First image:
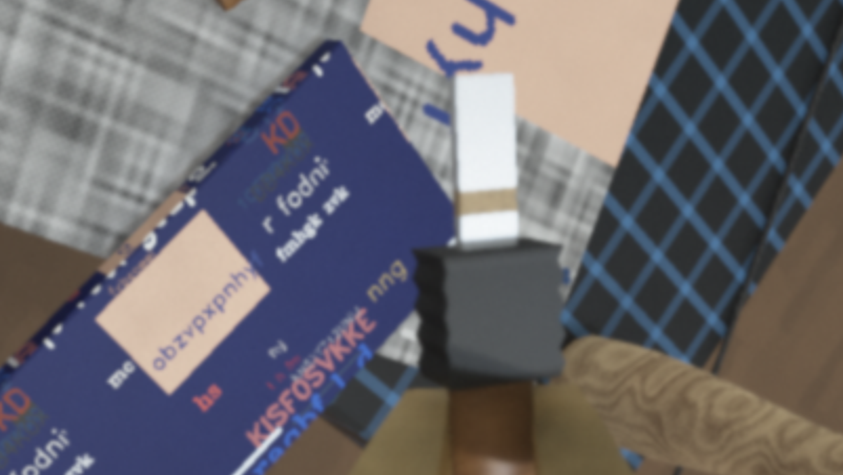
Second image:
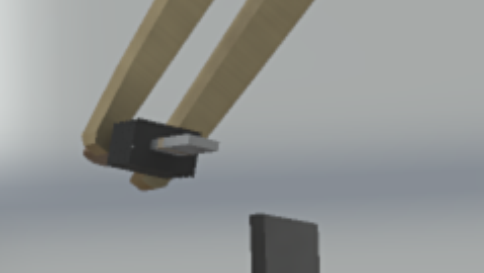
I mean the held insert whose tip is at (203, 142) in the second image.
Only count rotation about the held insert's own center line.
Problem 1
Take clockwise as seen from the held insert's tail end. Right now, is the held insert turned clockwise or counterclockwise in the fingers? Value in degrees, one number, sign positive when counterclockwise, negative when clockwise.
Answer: -25
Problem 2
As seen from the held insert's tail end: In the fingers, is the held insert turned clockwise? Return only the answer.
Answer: yes
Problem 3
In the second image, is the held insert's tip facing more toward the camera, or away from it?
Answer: toward
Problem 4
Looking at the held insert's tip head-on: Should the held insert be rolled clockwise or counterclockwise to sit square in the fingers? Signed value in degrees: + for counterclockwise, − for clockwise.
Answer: -25
